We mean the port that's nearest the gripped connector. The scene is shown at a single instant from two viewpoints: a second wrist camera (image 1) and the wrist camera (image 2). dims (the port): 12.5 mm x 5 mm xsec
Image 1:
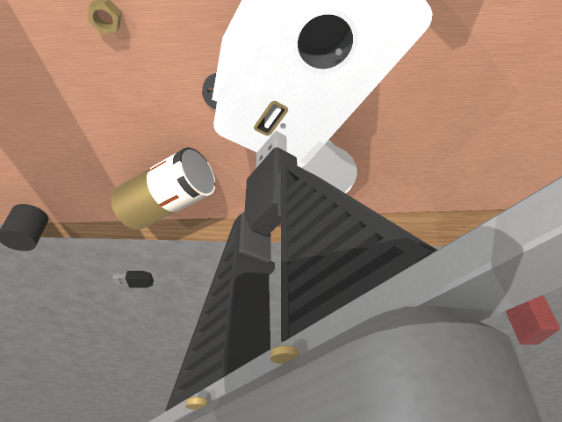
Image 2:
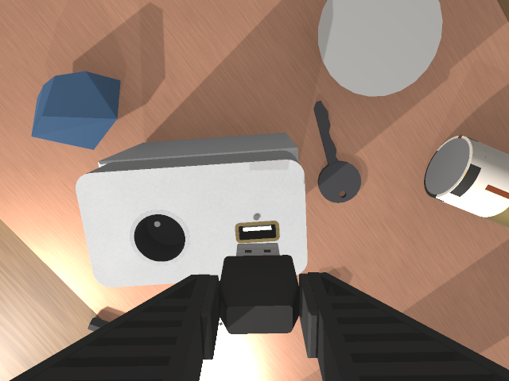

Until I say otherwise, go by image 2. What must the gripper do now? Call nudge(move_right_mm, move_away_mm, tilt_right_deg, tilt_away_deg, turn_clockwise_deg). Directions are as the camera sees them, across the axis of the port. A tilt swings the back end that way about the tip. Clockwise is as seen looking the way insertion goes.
nudge(0.0, 0.2, 0, 0, -3)

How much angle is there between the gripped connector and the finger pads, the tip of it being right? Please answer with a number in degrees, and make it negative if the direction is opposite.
0
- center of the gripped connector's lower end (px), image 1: x=271, y=144
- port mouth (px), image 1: x=270, y=118
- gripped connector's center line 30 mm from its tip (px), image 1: x=270, y=210
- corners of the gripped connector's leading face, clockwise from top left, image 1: x=275, y=129, x=286, y=135, x=267, y=158, x=256, y=152
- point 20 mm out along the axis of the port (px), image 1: x=270, y=155
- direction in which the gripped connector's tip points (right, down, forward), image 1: [-0.01, -0.75, 0.66]
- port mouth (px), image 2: x=257, y=232
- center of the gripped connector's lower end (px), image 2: x=257, y=249
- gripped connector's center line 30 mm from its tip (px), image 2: x=259, y=310
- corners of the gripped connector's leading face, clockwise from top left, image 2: x=237, y=243, x=277, y=242, x=278, y=256, x=237, y=257
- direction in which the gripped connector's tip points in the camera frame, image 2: [0.00, -0.27, 0.96]
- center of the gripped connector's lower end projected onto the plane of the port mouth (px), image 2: x=257, y=231
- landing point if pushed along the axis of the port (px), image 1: x=271, y=119

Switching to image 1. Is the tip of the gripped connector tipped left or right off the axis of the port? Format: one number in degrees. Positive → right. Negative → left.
0
